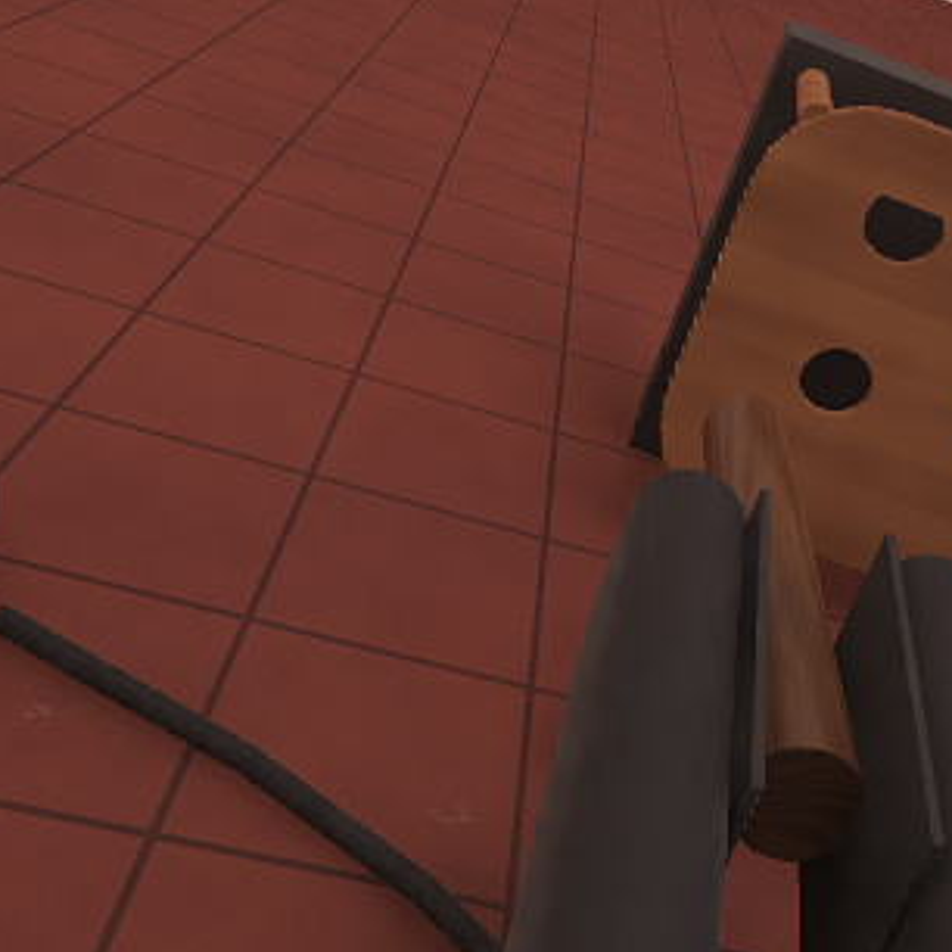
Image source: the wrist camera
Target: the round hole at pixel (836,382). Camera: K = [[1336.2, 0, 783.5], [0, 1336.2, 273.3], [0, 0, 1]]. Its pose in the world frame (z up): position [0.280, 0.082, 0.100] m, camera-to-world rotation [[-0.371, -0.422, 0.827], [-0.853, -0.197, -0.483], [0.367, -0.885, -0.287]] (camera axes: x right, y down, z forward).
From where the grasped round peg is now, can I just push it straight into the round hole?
No. Tilt the grasped round peg's rear end 5 degrees to the left, pivoting on its tip. Shift the grasped round peg 12 mm to the right and 6 mm away from the viewer. Then push it straight in.

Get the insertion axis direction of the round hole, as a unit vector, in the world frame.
[0.92, -0.40, 0.00]

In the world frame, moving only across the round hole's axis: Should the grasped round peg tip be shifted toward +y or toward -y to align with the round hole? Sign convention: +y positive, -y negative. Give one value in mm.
-12

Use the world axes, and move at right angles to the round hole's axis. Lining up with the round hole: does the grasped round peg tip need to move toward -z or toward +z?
-z
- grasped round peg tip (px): (744, 433)
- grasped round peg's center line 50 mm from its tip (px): (780, 684)
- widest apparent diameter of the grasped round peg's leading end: 84 px
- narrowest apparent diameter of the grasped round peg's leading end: 76 px
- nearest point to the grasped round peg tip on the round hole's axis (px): (845, 477)
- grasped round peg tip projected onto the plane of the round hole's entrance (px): (750, 344)
